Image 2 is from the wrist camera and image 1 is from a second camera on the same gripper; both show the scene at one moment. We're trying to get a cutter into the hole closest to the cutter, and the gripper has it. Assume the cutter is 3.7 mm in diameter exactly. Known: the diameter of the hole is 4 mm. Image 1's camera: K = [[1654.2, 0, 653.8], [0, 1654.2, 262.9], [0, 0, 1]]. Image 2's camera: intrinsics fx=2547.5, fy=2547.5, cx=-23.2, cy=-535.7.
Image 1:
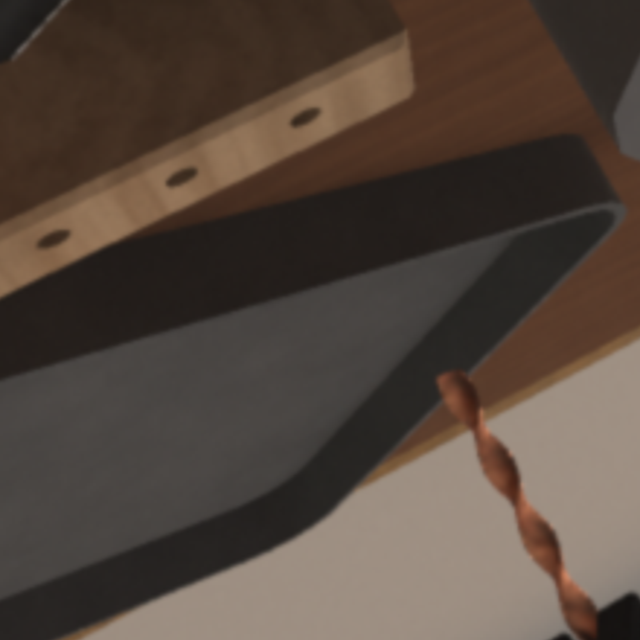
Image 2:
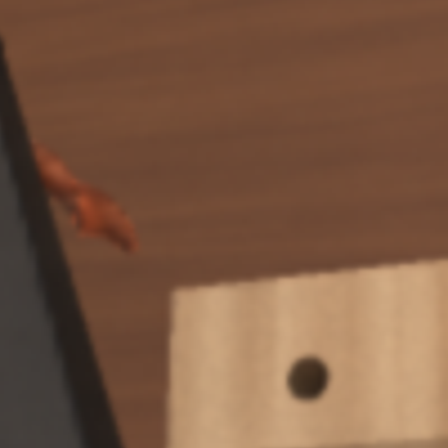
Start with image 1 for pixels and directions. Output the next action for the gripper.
It's lined up and straight, so slide it straight in.
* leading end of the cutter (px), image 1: (448,374)
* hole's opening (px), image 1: (305,117)
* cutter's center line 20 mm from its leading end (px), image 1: (536,532)
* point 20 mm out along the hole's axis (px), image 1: (386,262)
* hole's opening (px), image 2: (308,378)
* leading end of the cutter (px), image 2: (122,237)
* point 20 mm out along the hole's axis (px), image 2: (206,301)
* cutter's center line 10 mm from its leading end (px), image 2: (61,190)
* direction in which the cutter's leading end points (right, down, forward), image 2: [0.50, 0.56, 0.66]
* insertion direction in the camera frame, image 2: [0.50, 0.55, 0.66]
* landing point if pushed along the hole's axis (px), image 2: (307,378)
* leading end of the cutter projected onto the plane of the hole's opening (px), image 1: (305,117)
